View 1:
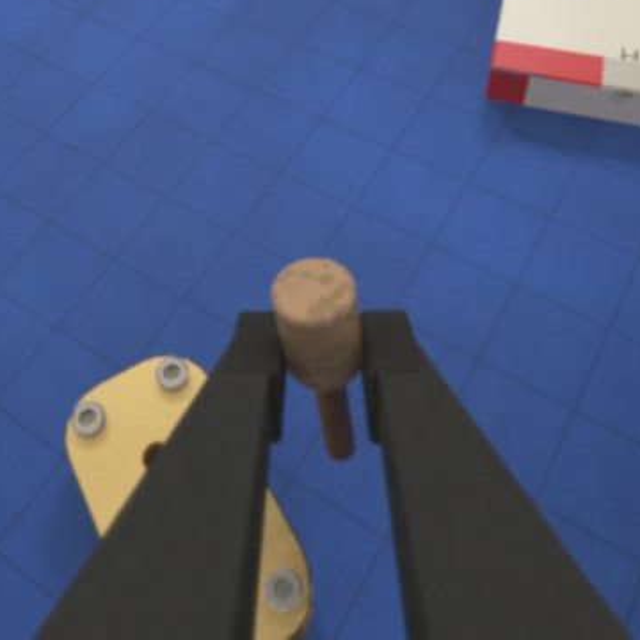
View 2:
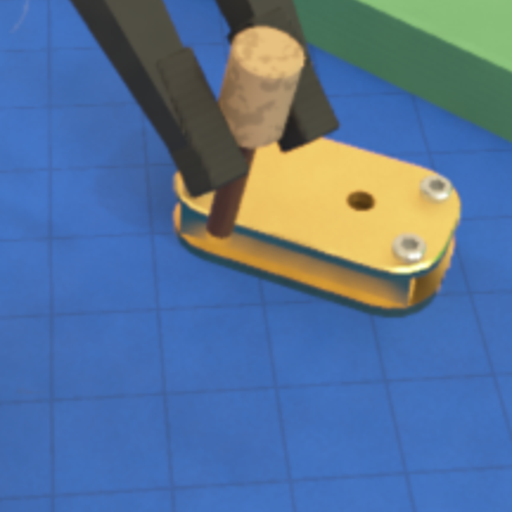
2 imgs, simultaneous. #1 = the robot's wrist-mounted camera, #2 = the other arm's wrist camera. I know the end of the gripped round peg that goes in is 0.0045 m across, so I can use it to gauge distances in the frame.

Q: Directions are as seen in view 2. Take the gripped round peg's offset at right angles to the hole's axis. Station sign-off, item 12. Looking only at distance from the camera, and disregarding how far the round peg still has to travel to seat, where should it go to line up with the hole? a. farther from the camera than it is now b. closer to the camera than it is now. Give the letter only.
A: a
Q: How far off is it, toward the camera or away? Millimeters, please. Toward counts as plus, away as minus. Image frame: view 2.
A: +19 mm
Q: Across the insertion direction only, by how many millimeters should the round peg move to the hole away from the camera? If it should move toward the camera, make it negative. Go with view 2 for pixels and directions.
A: +19 mm
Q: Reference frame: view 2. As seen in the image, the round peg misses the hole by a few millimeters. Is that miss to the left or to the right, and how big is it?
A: To the left, 23 mm
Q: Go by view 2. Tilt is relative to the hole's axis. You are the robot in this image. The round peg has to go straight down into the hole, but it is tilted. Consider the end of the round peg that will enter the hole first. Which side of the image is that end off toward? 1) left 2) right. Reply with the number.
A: 1
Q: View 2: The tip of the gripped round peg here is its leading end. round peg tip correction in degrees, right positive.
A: 9
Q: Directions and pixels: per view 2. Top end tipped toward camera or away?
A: toward
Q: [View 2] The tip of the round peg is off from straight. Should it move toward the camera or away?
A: toward
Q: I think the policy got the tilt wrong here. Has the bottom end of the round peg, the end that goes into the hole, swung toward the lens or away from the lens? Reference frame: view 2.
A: away
